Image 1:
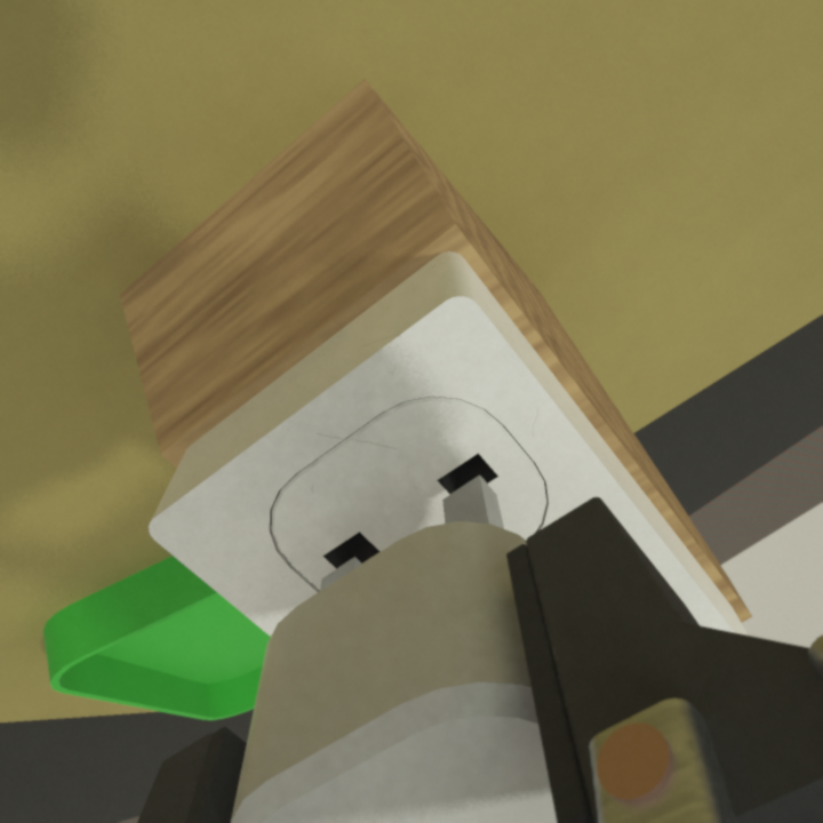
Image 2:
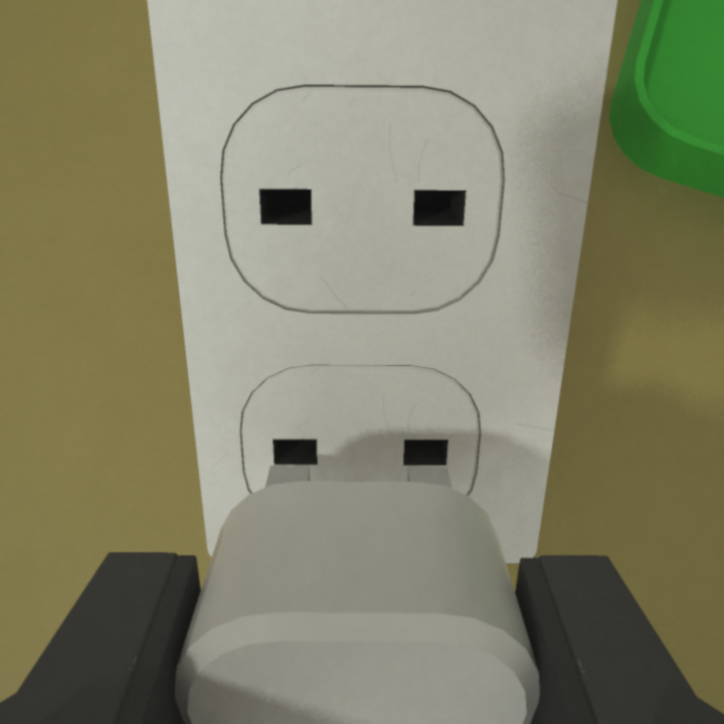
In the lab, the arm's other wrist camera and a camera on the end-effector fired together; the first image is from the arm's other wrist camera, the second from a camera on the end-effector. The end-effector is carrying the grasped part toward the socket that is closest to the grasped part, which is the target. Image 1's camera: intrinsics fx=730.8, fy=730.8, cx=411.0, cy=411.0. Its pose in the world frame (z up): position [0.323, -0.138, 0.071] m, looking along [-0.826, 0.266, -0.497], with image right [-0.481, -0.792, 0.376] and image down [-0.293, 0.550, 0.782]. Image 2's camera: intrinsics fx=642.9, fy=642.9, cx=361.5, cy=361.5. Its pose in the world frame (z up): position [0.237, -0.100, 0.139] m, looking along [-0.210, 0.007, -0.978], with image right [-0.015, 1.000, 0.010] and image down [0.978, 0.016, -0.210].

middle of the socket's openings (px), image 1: (408, 517)
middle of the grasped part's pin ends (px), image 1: (406, 535)
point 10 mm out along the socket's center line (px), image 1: (409, 560)
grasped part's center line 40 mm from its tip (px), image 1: (413, 799)
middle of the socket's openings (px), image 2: (360, 452)
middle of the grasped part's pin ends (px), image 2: (358, 475)
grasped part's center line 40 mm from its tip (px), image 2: (357, 690)
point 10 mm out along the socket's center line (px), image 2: (360, 486)
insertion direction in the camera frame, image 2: [-0.01, -0.40, 0.92]
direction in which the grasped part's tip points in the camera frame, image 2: [0.00, -0.40, 0.92]
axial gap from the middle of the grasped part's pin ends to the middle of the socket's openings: 5.5 mm
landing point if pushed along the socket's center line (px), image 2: (358, 456)
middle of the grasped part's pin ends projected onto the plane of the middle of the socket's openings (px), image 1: (406, 512)
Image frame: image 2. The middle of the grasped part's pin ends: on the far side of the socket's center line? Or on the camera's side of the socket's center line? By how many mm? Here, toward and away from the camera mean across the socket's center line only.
far side, 0.9 mm
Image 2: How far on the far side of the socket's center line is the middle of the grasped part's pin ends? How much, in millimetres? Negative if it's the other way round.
0.9
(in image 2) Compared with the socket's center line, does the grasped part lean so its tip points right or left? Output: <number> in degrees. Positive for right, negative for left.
0
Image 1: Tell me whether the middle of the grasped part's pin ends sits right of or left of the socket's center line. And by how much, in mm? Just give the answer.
left, 0.3 mm
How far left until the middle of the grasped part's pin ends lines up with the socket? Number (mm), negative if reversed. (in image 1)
-0.3
